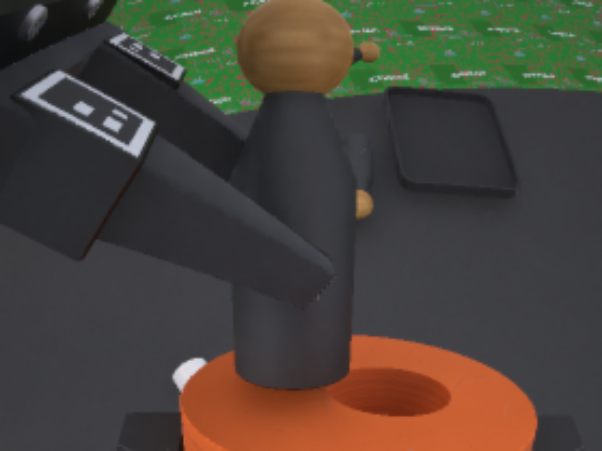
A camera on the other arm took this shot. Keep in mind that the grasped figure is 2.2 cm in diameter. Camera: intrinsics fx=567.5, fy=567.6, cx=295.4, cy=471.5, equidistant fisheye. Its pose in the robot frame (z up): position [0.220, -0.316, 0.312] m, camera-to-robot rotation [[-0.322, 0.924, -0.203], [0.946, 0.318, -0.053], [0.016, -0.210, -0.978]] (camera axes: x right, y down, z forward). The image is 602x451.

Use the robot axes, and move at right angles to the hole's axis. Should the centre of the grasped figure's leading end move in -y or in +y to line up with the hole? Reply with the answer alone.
+y
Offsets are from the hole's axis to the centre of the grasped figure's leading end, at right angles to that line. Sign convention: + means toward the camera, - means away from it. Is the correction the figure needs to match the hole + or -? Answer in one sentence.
The correction is -.
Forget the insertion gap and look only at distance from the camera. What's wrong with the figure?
Too close to the camera.
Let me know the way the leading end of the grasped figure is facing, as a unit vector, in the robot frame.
[0.69, 0.24, -0.69]
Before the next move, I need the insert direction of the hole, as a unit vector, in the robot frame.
[0.69, 0.24, -0.69]
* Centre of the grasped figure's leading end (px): (292, 369)
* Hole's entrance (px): (389, 389)
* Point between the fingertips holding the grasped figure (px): (308, 239)
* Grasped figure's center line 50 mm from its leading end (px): (294, 101)
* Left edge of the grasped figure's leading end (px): (238, 367)
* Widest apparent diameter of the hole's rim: 124 px
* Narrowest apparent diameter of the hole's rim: 48 px
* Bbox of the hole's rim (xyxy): [327, 367, 450, 416]
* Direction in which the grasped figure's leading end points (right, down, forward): [-0.01, 0.86, 0.52]
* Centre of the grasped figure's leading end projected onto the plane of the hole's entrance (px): (292, 389)
